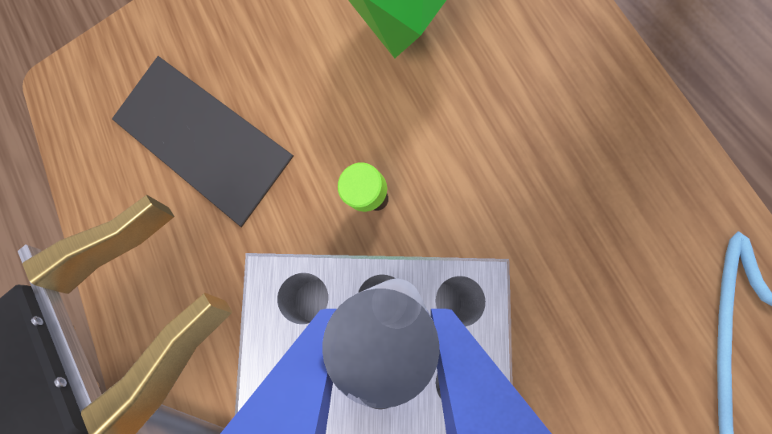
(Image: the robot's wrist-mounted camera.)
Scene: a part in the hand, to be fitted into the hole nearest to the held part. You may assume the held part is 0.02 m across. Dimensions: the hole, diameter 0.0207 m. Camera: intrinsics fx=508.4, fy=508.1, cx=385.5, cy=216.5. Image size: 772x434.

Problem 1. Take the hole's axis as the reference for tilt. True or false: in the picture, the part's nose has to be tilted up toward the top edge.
False
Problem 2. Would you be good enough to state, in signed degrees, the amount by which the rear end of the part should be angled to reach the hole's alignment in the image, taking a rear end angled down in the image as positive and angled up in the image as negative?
-5°
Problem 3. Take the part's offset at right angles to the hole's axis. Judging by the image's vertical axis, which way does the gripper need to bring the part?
Up
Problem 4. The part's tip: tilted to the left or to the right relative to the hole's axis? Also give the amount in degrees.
5° right
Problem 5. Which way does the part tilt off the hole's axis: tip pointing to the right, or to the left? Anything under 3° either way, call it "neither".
right
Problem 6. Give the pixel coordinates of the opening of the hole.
(382, 299)
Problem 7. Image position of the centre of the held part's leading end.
(396, 303)
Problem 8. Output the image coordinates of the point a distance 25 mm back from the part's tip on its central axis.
(395, 307)
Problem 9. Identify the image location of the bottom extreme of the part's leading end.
(396, 325)
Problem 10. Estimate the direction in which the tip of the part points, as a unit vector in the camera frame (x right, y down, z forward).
[0.04, 0.11, 0.99]
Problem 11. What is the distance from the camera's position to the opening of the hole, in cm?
21.0 cm
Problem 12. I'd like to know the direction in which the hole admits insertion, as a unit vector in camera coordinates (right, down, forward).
[-0.04, 0.19, 0.98]
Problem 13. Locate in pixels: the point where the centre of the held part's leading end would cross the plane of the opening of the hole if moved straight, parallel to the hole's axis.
(396, 303)
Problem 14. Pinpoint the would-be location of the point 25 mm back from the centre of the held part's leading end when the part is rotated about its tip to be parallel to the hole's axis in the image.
(401, 302)
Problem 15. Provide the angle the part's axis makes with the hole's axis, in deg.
7
